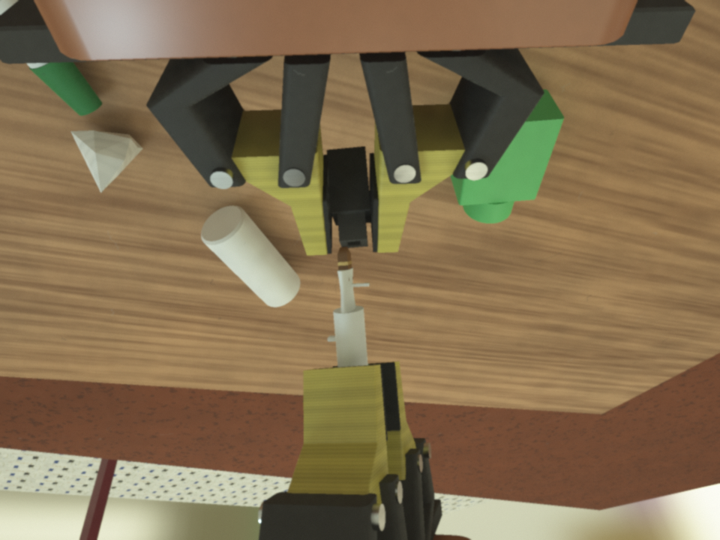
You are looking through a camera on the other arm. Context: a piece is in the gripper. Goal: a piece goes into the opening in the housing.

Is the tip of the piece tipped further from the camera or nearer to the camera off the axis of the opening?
nearer

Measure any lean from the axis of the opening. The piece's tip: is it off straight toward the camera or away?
Toward, by 15°.

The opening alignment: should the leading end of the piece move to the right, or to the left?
right

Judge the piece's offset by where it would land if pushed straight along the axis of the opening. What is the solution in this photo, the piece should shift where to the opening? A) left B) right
B

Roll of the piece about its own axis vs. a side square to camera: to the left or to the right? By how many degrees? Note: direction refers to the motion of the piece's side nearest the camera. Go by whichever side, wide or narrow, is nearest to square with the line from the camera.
Can't tell exactly from this view: somewhere between 28 degrees left and 2 degrees right. I'd look again from closer, or from another side.

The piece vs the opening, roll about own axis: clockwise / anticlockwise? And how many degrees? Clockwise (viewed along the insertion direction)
Unclear from this view: somewhere between 4 degrees clockwise and 26 degrees anticlockwise. A closer look or another angle would help.

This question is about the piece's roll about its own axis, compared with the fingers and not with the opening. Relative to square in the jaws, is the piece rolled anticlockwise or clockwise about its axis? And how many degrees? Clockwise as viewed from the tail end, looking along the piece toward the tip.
Can't tell exactly from this view: somewhere between 32 degrees clockwise and 2 degrees clockwise. A closer look or another angle would help.
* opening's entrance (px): (354, 243)
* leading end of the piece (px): (343, 246)
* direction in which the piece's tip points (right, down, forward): [-0.08, -0.99, -0.08]
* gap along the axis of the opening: 0 mm
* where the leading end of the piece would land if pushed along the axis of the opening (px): (343, 245)
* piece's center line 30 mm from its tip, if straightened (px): (351, 365)
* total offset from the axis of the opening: 3 mm
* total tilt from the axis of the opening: 15 degrees
